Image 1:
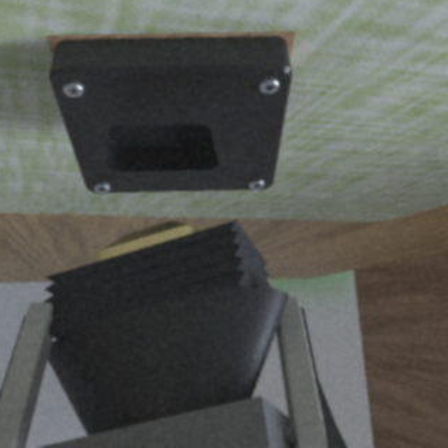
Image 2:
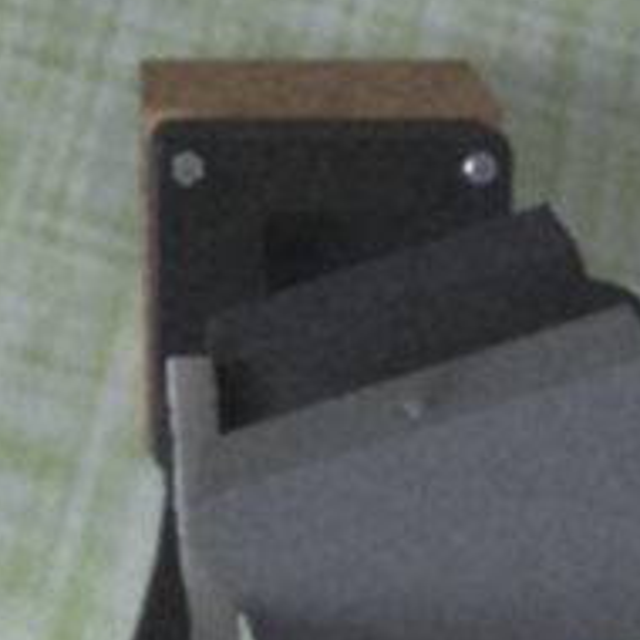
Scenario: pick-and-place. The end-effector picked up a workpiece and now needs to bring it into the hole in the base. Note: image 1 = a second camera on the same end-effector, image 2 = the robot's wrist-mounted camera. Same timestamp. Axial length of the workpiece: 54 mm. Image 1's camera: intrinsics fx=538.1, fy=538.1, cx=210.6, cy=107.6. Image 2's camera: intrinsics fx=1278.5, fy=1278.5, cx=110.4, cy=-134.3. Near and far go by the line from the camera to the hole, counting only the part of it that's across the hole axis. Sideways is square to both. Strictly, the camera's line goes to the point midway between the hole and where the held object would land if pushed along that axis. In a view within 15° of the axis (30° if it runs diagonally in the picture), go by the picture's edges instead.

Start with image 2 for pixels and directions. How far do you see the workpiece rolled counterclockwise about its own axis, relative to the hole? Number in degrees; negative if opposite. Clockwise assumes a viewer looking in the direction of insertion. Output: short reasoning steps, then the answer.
Across its tip, its midline runs from (338, 333) to (454, 294)
Matched to the hole, that would run from (334, 312) to (458, 316)
So it's rolled about 21° counterclockwise
So: +21
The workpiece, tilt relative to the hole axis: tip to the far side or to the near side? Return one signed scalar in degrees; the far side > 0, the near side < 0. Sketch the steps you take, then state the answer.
Tip at (396, 314)
50 mm back along its center line: (465, 529)
If it were straight, that would be at (509, 501)
The difference has a component of 4.4 px to the far side
At about 10.04 px/mm, that's 4.4 / 10.04 = 0.4 mm
Its tail end leans asin(0.4 / 50) = 0° that way
So: 0
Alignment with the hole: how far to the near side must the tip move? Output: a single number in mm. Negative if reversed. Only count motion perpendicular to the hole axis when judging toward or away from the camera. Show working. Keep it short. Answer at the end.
Image 2: tip at (396, 314), hole at (360, 280)
Image 1: tip at (158, 237), hole at (161, 149)
Let g be the gap along the axis, d the offset away from image 2's camera, and s the offset to the right in image 2
s ≈ 2.0 mm
In image 2 it looks 6.0 mm out along the axis: 0.37 g + 0.93 d - 0.01 s = 6.0
In image 1 it looks 22.0 mm out along the axis: 0.82 g - 0.47 d + 0.34 s = 22.0
Solving: g = 24.2 mm, d = -3.2 mm
So: -3.2
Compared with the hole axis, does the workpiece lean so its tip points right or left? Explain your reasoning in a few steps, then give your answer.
Tip at (396, 314)
50 mm back along its center line: (465, 529)
If it were straight, that would be at (509, 501)
The difference has a component of 52.2 px left
At about 10.13 px/mm, that's 52.2 / 10.13 = 5.2 mm
Its tail end leans asin(5.2 / 50) = 6° that way, so its tip points right
So: right
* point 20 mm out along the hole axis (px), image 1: (158, 215)
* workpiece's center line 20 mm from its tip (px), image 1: (162, 317)
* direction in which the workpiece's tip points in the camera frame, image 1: [-0.11, -0.73, 0.68]
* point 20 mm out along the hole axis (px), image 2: (388, 329)
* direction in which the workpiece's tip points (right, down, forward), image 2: [0.08, -0.08, 0.99]
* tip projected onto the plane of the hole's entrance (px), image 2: (361, 257)
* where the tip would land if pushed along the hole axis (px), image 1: (161, 156)
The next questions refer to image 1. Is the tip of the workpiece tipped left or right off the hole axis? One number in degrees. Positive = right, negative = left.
-5
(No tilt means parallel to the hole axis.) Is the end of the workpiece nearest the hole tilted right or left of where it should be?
left
